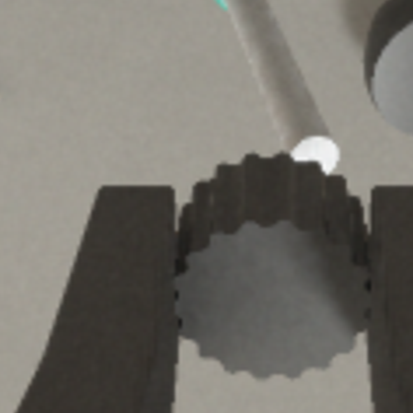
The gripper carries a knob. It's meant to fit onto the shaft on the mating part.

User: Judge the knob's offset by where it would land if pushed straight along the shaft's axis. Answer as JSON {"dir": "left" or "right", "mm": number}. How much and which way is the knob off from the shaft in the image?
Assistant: {"dir": "left", "mm": 8.0}

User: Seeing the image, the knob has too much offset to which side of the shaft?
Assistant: The left

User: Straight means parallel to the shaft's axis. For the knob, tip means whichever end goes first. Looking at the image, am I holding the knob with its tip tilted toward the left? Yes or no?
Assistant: No
